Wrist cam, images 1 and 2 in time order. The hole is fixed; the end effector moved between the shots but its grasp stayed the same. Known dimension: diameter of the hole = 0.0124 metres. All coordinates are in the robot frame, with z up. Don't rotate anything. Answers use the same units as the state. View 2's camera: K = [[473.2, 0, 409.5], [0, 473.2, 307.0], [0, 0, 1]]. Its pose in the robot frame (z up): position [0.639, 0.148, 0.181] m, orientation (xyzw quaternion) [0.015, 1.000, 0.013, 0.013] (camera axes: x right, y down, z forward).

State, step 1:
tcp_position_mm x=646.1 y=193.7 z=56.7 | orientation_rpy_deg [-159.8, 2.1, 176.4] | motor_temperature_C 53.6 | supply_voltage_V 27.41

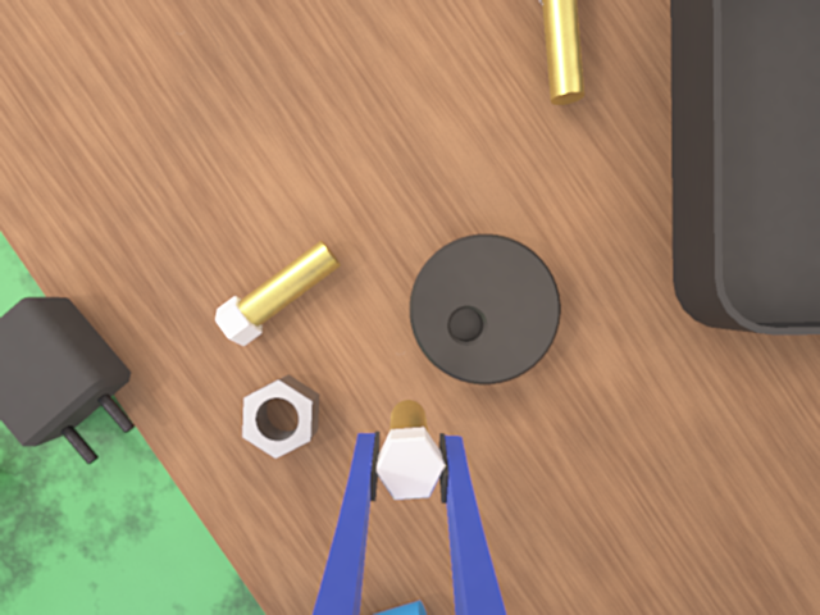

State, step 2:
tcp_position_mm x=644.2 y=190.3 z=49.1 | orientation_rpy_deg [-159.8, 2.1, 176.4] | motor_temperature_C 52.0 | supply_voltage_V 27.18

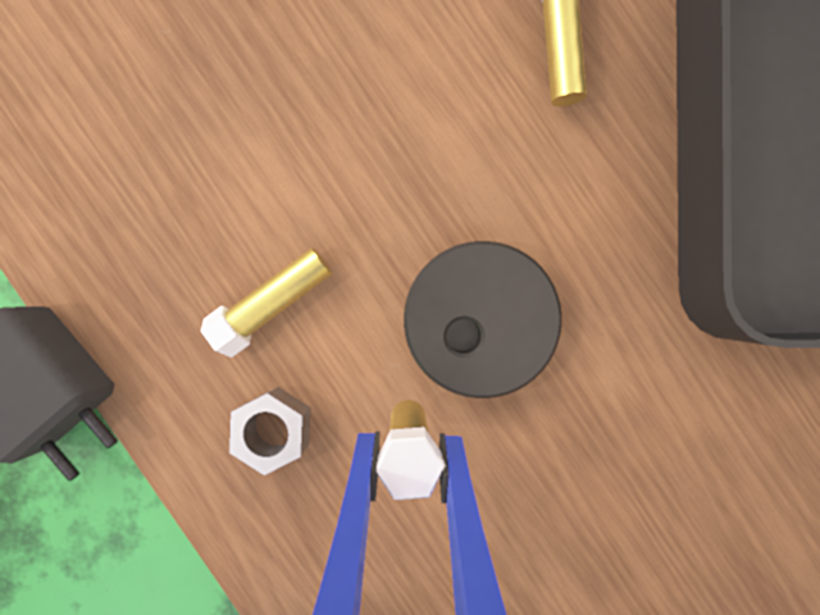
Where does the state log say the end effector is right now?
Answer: x=644.2 y=190.3 z=49.1

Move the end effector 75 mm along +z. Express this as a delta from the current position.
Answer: x=0.0 y=0.0 z=75.0

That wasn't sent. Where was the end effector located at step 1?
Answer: x=646.1 y=193.7 z=56.7
